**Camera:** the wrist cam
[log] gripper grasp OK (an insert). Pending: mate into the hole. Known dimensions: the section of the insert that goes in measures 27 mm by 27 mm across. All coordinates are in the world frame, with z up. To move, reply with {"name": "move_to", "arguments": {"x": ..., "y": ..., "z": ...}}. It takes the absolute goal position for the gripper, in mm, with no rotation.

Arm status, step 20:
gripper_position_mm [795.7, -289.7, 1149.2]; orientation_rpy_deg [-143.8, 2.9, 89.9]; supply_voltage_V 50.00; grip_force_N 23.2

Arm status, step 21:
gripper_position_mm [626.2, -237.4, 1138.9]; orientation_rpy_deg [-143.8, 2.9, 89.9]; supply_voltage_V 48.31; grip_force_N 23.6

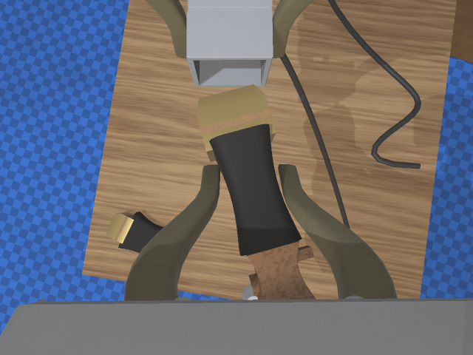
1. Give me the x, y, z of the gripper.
[626.2, -237.4, 1138.9]

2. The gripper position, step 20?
[795.7, -289.7, 1149.2]
